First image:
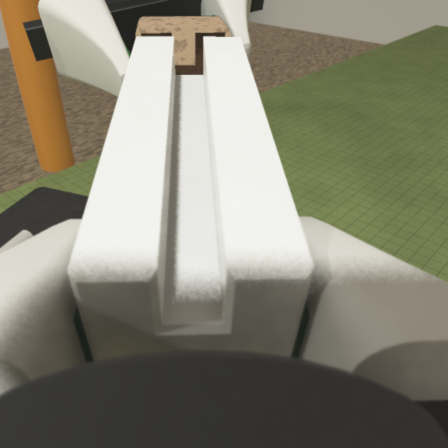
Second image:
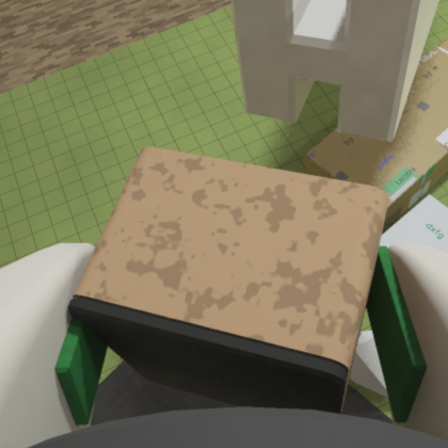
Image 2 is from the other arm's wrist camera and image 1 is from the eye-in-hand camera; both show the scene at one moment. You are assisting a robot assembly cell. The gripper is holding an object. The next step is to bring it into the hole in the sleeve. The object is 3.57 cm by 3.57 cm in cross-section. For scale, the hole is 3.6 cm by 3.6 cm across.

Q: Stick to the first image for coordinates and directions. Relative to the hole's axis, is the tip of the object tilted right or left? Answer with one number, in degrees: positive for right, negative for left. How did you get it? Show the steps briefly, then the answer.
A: Tip at [189, 87]
50 mm back along its center line: [190, 154]
If it were straight, that would be at [199, 140]
The difference has a component of 9.5 px left
At about 3.52 px/mm, that's 9.5 / 3.52 = 2.7 mm
Its tail end leans asin(2.7 / 50) = 3° that way, so its tip points right
Final answer: +3
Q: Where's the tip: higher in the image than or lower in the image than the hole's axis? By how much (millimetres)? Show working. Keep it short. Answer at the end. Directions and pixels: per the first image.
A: Tip at [189, 87], hole at [184, 77]
Gap along the axis ≈ 37.0 mm
Pushed straight in, it lands at [184, 63]
Its miss has a component of 14.2 px up in the image
Scale that way ≈ 2.38 px/mm
Offset = 14.2 / 2.38 = 6.0 mm
Final answer: higher, 6.0 mm
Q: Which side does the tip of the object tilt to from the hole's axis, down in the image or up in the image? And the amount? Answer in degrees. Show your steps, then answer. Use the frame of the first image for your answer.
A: Tip at [189, 87]
50 mm back along its center line: [190, 154]
If it were straight, that would be at [199, 140]
The difference has a component of 14.0 px down in the image
At about 3.34 px/mm, that's 14.0 / 3.34 = 4.2 mm
Its tail end leans asin(4.2 / 50) = 5° that way, so its tip points up in the image
Final answer: up, 5 degrees
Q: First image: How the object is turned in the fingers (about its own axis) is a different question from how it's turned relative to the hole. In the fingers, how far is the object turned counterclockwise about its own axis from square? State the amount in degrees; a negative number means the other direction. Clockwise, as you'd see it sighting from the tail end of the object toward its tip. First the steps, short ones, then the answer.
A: Across its tip, its midline runs from [144, 87] to [233, 87]
Square in the fingers, that would run from [144, 87] to [233, 87]
So it's rolled about 0°
Final answer: 0
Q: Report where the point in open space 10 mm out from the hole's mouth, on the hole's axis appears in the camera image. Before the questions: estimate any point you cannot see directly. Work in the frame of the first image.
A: [185, 83]
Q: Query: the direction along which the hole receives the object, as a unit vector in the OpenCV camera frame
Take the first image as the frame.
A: [-0.09, -0.61, 0.78]
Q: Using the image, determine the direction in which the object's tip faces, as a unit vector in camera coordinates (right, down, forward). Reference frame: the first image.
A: [-0.04, -0.68, 0.73]
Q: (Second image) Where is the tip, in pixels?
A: [316, 64]
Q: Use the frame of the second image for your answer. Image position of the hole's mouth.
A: [268, 233]
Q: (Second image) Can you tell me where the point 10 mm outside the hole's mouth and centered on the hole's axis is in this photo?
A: [282, 189]
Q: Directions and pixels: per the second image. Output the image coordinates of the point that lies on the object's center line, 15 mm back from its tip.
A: [336, 19]
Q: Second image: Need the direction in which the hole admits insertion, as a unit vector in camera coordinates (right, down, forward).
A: [-0.29, 0.88, -0.37]
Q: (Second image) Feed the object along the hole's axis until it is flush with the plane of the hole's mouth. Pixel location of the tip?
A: [264, 216]
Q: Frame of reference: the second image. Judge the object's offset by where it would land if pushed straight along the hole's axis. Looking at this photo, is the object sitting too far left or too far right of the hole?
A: It's sitting too far left.
